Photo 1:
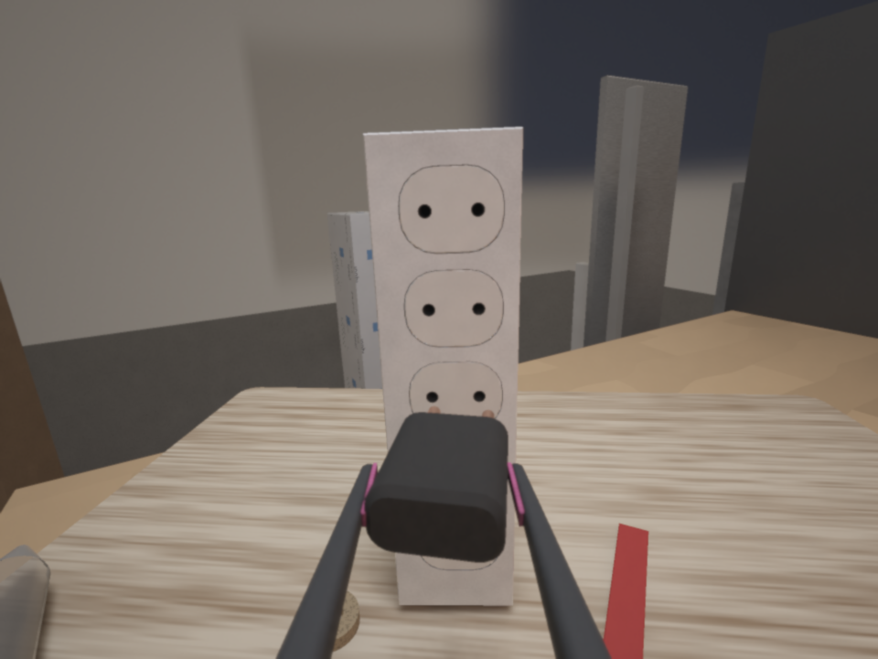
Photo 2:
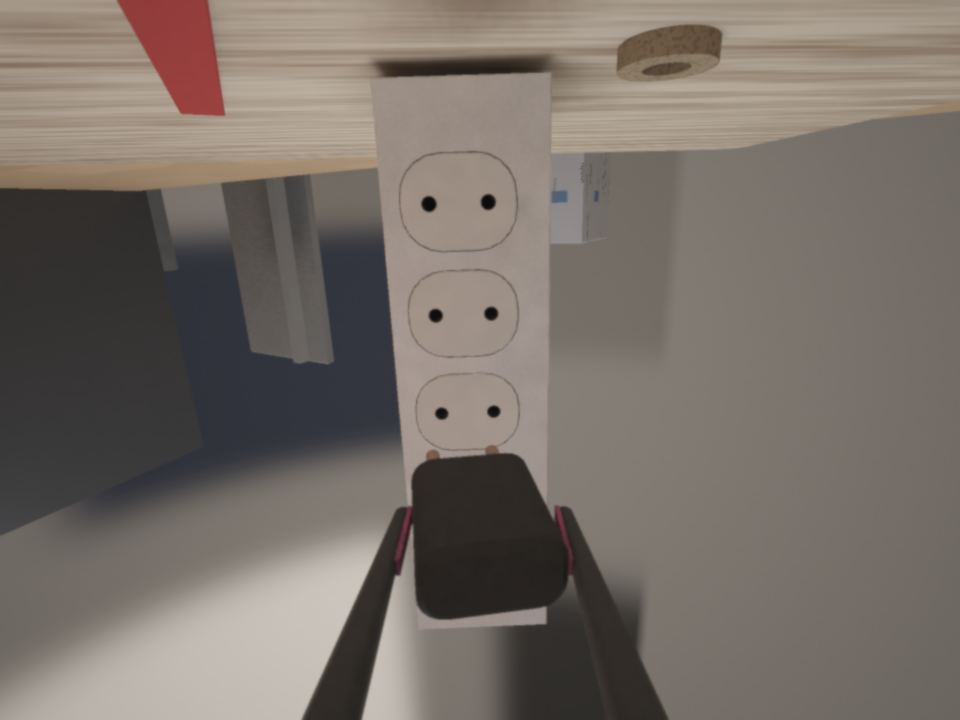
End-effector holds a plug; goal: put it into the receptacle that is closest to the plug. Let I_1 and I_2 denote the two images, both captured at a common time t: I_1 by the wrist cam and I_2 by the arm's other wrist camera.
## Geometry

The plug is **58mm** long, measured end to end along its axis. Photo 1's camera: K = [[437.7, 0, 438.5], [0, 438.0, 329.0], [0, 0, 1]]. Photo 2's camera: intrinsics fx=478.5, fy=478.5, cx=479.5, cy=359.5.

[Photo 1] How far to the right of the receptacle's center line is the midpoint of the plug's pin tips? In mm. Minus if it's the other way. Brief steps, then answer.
Tip at (461, 412), receptacle at (455, 396)
Gap along the axis ≈ 22.1 mm
Pushed straight in, it lands at (460, 386)
Its miss has a component of 4.8 px to the right
Scale that way ≈ 2.49 px/mm
Offset = 4.8 / 2.49 = 1.9 mm
Final answer: 1.9
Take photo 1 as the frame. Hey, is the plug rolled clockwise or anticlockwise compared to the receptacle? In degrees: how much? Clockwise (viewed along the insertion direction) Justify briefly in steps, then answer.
Across its tip, its midline runs from (428, 410) to (494, 415)
Matched to the receptacle, that would run from (429, 411) to (494, 414)
So it's rolled about 2° clockwise
Final answer: 2° clockwise
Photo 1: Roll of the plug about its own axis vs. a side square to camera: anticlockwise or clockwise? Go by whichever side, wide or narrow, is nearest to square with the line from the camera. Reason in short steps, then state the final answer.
Across its tip, its midline runs from (428, 410) to (494, 415)
Square to the camera, that would run from (429, 404) to (493, 421)
So it's rolled about 12° anticlockwise
Final answer: anticlockwise
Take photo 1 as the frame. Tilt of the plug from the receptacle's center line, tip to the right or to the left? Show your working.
Tip at (461, 412)
50 mm back along its center line: (437, 506)
If it were straight, that would be at (464, 509)
The difference has a component of 27.0 px to the left
At about 4.1 px/mm, that's 27.0 / 4.1 = 6.6 mm
Its back end leans asin(6.6 / 50) = 8° that way, so its tip points to the right
Final answer: right
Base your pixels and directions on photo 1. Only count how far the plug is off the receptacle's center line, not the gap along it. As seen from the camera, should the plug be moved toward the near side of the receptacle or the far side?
far
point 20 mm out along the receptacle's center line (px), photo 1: (456, 421)
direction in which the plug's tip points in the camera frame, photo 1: [0.16, -0.28, 0.95]
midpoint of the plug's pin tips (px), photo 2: (462, 452)
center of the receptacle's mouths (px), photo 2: (467, 412)
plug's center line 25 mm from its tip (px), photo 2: (473, 496)
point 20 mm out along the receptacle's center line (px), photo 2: (467, 437)
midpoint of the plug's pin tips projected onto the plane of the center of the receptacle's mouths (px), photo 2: (463, 423)
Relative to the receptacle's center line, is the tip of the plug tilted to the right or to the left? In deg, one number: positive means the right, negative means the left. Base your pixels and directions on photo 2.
-8
